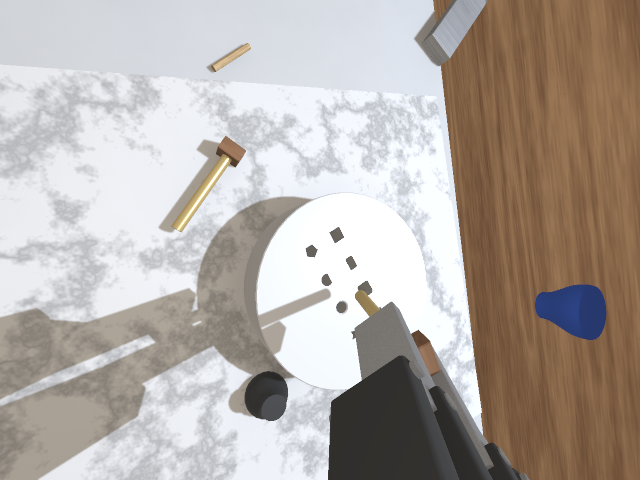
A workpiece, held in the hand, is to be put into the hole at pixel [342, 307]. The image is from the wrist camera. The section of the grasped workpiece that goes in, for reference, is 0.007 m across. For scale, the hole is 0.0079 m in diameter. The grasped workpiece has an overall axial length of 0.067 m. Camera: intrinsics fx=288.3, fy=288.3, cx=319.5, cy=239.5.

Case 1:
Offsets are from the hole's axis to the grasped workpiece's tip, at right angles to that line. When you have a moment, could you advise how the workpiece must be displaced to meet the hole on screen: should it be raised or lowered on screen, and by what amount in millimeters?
Lowered, 10.4 mm
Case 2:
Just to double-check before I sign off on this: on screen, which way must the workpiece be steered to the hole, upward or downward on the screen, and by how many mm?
Downward, 10.4 mm
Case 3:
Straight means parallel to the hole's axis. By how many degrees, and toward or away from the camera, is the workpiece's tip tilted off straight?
6.4 degrees, away from the camera.
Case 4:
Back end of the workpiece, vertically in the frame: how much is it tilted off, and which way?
18.5°, down
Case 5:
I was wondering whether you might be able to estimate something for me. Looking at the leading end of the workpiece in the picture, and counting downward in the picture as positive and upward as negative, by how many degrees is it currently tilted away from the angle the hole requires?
-18.5°
